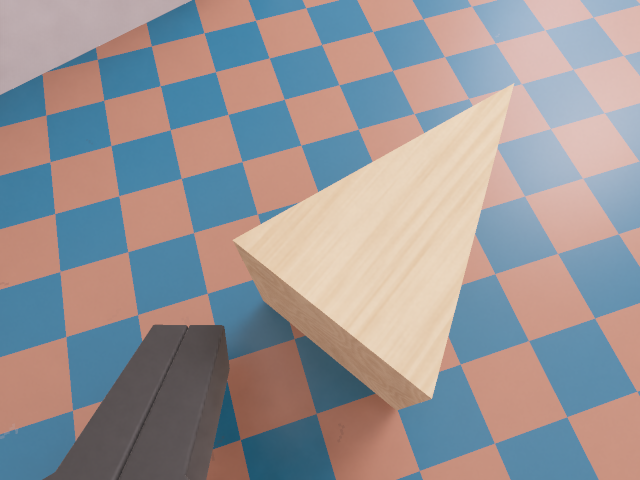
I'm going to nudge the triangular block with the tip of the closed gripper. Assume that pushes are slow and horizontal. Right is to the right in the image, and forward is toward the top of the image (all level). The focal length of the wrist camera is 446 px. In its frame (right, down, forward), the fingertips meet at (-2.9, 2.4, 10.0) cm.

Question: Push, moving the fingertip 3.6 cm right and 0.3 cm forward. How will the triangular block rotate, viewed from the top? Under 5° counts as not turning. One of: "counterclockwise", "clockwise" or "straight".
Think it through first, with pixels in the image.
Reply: The push goes from (192, 348) to (350, 333).
In the image, it goes mostly right.
The center of mass is at (384, 263). Projected to the push's height, it's at (383, 269).
The push's line passes below the center of mass.
Pushing right, below the center of mass, turns it counterclockwise.
Answer: counterclockwise

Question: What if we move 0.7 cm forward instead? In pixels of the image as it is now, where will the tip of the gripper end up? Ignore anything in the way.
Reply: (195, 315)

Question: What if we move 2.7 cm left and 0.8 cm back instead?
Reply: (67, 384)

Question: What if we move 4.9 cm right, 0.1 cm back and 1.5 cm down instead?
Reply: (403, 360)

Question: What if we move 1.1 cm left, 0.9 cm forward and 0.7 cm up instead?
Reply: (138, 302)

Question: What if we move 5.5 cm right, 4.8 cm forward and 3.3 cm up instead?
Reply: (448, 70)

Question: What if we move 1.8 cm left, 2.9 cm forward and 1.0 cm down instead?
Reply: (149, 247)

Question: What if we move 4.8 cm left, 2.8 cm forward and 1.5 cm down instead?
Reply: (49, 257)
